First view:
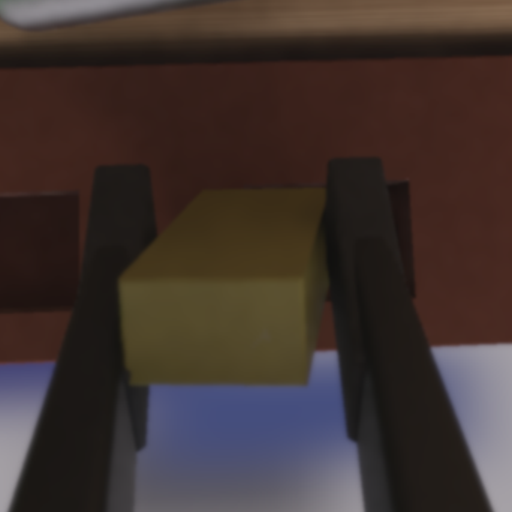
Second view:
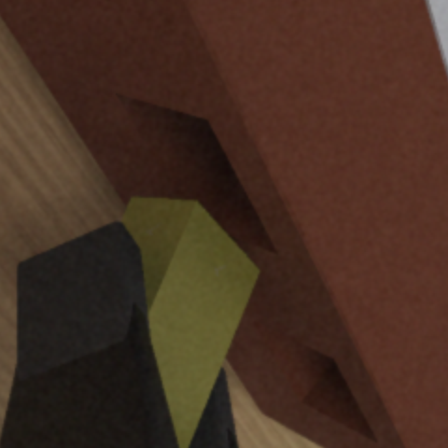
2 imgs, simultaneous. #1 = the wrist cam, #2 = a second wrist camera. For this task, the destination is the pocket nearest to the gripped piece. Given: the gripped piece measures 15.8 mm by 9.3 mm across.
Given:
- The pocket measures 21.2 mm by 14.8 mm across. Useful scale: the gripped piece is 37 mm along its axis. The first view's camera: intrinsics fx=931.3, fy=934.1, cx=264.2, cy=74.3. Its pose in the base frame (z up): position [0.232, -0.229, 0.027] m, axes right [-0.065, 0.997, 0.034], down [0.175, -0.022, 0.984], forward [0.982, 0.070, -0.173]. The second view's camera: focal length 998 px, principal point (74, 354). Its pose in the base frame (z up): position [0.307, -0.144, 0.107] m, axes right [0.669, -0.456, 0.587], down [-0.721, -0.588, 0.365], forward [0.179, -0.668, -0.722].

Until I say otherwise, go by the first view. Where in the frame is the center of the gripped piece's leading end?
(267, 225)

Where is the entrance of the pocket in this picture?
(329, 241)

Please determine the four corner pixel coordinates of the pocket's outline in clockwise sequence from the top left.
(243, 184), (408, 179), (416, 298), (247, 304)

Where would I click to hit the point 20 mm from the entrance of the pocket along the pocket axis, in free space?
(349, 241)

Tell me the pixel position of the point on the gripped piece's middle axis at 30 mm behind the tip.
(226, 305)

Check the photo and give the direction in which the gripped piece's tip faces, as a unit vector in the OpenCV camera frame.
[0.13, -0.08, 0.99]

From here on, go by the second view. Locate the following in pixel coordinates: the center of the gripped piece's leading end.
(198, 232)

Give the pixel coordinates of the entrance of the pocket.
(198, 175)

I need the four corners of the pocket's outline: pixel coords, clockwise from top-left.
(115, 93), (207, 119), (279, 255), (191, 220)

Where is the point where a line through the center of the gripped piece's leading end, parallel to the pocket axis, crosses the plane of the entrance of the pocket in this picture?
(212, 216)

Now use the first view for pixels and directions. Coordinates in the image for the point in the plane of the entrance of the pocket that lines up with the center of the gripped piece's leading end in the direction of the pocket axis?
(267, 225)

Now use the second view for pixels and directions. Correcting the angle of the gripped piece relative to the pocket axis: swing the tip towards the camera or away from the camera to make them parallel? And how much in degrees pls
towards, 4 degrees

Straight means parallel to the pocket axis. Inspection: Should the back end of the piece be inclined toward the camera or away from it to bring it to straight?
The back end should be inclined 4° away from the camera.

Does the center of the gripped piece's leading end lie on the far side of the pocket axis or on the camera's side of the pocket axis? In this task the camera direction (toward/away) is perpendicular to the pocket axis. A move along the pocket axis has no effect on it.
far side

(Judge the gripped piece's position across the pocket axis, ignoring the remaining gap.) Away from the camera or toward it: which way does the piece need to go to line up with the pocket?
toward
